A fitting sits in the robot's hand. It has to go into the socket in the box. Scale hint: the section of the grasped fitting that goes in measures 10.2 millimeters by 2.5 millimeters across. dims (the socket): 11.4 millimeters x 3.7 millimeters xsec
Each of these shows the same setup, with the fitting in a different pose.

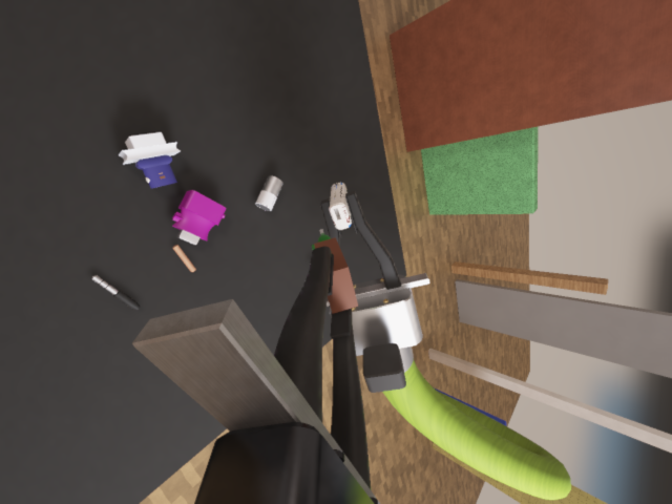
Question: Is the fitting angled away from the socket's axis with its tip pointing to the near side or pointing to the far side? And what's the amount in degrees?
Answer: 13° to the far side
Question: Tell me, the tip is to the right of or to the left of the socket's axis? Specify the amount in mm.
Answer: 10.6 mm left
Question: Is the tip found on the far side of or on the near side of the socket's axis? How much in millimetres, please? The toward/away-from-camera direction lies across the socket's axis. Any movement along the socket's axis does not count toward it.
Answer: 3.8 mm to the far side
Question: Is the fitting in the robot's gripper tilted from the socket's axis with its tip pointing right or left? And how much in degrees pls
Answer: 9° left
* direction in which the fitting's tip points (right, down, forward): [-0.14, -0.38, 0.91]
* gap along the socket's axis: 30.7 mm

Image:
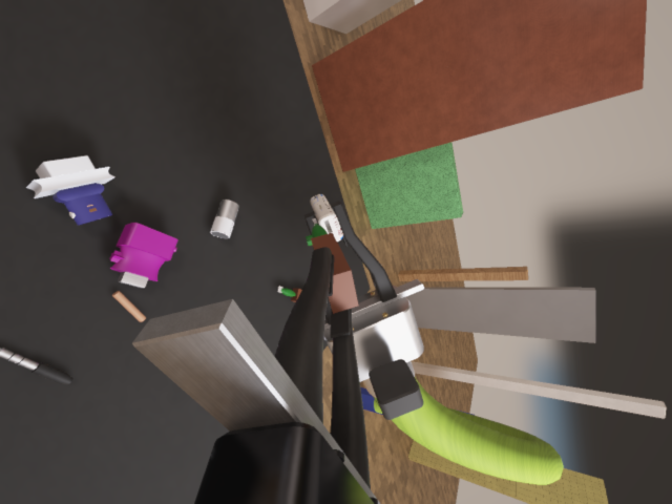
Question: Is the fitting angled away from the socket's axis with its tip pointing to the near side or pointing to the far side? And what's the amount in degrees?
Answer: 0°
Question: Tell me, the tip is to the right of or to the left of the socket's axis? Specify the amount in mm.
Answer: 8.4 mm left
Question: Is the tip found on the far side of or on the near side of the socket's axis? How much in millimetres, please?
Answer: 6.8 mm to the near side
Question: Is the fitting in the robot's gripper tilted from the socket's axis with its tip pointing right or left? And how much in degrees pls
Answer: 0°
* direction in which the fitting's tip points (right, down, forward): [-0.22, -0.48, 0.85]
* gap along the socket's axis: 1.4 mm

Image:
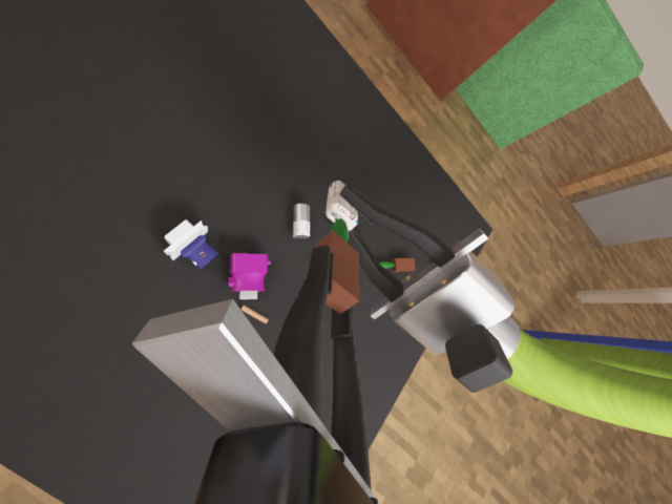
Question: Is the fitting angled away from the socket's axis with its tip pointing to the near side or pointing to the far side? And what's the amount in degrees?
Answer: 1° to the far side
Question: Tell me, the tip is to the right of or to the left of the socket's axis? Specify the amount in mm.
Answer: 2.8 mm right
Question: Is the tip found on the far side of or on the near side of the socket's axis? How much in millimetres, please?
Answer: 0.9 mm to the near side
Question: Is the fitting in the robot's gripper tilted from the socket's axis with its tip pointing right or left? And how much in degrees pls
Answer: 2° right
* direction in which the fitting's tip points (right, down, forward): [0.06, -0.55, 0.83]
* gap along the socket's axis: 2.5 mm

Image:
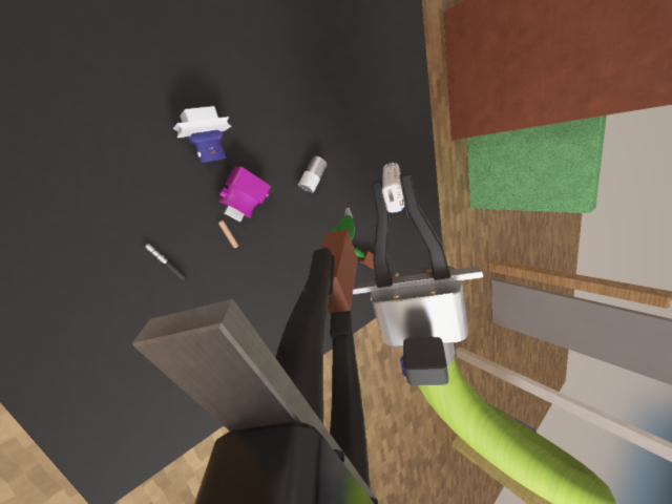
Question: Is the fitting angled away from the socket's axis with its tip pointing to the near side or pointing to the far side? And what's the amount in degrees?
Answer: 0°
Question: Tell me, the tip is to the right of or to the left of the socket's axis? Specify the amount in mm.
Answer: 29.9 mm left
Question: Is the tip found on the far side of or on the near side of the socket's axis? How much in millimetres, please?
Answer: 3.5 mm to the far side
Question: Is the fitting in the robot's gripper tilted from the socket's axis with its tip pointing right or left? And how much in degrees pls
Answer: 0°
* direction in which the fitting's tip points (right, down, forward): [0.15, -0.59, 0.79]
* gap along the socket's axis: 29.9 mm

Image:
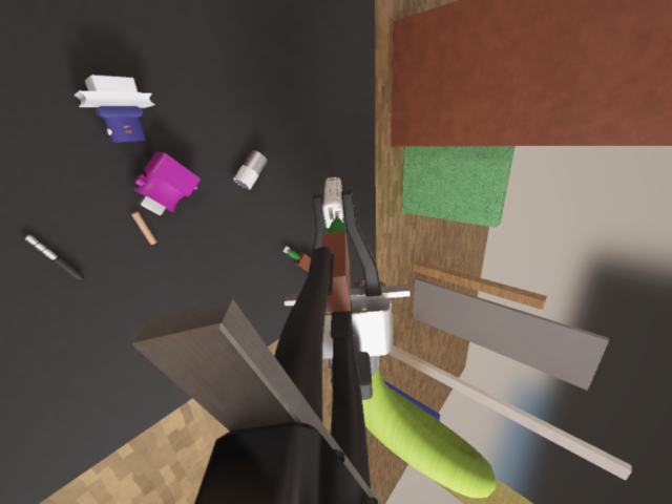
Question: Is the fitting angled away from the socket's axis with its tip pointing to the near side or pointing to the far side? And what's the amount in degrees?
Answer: 3° to the far side
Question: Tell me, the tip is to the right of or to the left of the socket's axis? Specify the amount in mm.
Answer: 5.3 mm right
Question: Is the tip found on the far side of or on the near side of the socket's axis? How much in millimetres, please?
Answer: 3.6 mm to the near side
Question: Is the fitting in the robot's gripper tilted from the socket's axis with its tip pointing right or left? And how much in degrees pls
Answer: 1° right
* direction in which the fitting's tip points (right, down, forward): [0.02, -0.56, 0.83]
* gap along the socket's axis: 10.6 mm

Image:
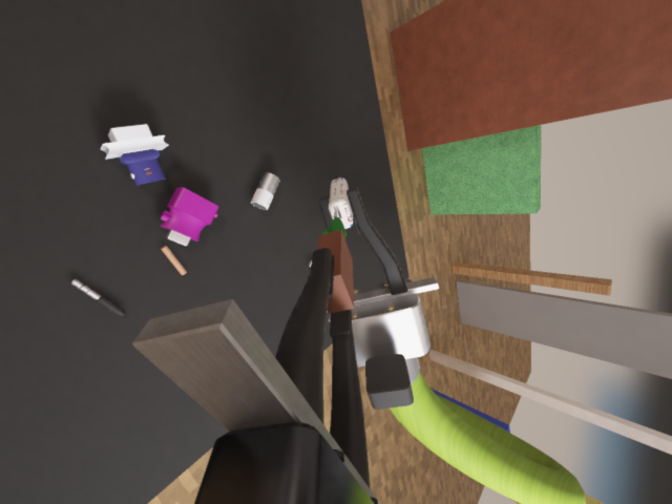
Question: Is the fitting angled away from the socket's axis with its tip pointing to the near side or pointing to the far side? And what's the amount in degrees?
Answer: 0°
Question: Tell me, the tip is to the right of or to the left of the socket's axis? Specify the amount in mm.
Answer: 0.0 mm
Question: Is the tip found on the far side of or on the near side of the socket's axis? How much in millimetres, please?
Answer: 0.0 mm
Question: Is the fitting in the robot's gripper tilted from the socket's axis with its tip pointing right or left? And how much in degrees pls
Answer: 0°
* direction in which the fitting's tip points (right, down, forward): [0.02, -0.56, 0.83]
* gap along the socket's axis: 7.1 mm

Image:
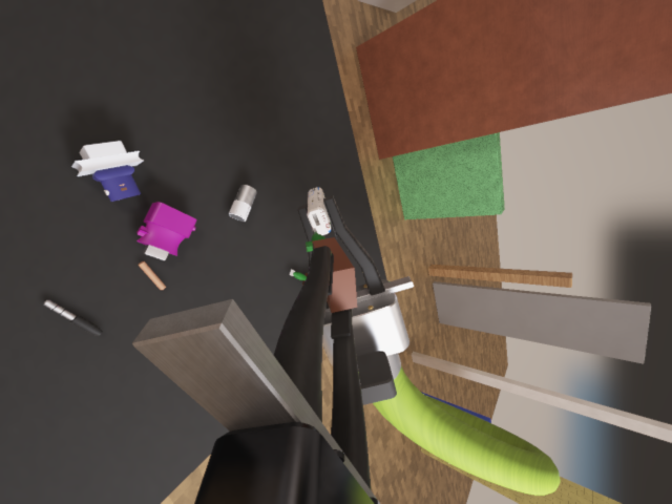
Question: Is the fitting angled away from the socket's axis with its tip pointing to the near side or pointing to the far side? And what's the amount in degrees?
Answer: 9° to the far side
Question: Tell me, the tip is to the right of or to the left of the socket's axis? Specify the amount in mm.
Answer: 1.6 mm left
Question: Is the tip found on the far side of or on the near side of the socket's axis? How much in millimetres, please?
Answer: 2.7 mm to the far side
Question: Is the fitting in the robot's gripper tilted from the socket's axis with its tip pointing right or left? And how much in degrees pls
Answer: 9° left
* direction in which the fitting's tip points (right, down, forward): [-0.23, -0.39, 0.89]
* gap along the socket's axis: 19.1 mm

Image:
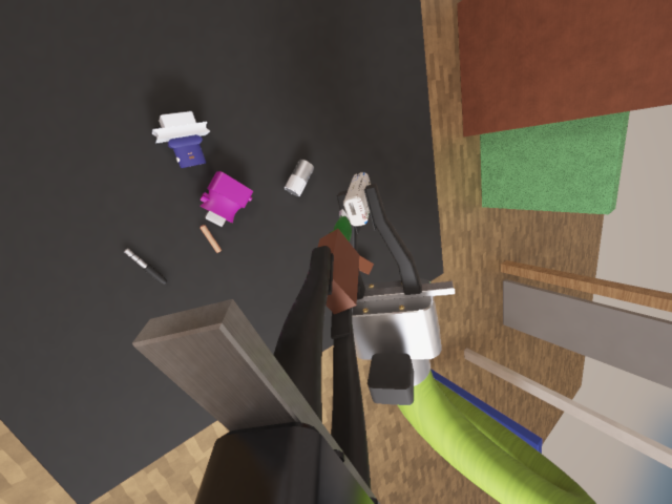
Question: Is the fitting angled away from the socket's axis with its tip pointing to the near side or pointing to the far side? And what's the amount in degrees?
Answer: 3° to the far side
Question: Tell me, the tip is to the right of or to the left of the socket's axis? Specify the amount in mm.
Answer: 3.8 mm left
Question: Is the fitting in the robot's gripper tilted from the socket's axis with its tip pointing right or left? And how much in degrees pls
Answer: 5° left
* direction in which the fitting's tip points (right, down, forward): [0.10, -0.58, 0.81]
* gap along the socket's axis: 10.8 mm
